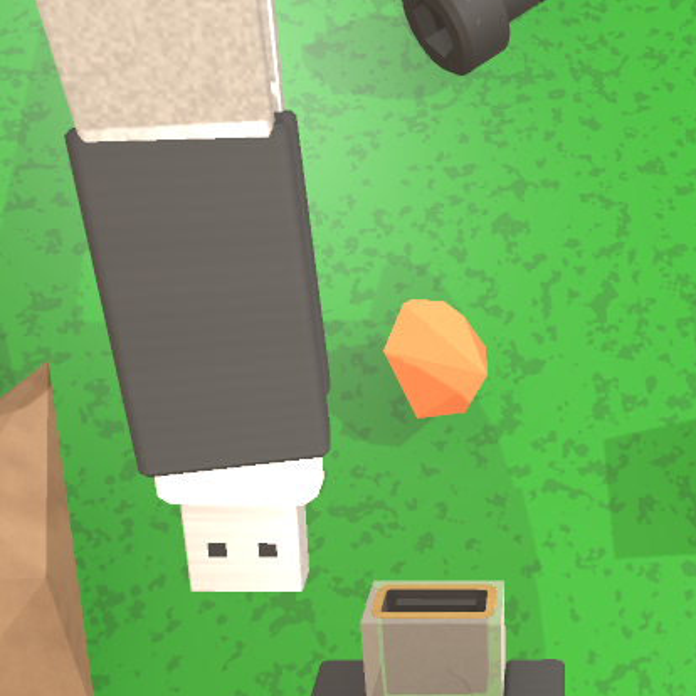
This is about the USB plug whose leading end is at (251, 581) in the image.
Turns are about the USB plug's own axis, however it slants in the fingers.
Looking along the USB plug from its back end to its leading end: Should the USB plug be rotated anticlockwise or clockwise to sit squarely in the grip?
Anticlockwise
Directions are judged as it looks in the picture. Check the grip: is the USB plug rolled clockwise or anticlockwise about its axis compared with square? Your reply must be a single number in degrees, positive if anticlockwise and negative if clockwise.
-9
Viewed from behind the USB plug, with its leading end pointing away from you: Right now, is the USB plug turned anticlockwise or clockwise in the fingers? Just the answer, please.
Clockwise
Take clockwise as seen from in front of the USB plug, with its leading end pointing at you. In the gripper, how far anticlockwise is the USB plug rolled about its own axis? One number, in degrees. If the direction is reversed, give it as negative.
+9
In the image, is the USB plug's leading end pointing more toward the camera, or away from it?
Away
